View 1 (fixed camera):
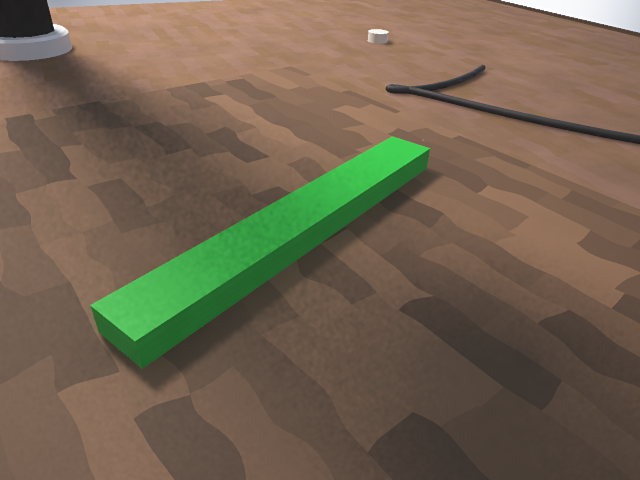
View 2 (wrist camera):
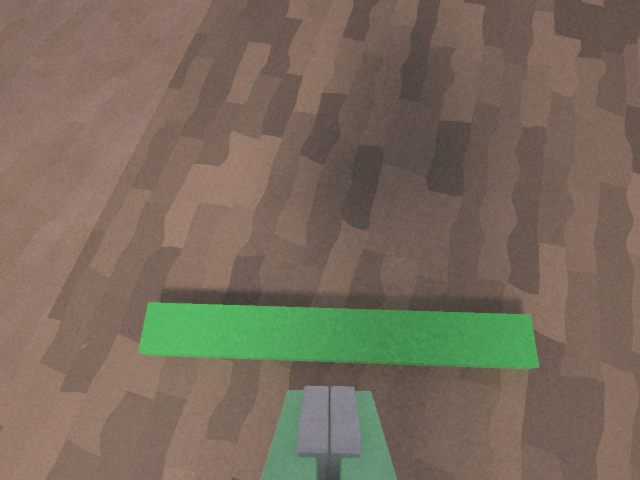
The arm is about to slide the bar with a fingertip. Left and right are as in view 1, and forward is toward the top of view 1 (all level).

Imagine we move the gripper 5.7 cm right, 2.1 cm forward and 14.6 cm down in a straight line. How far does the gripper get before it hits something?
About 13.6 cm
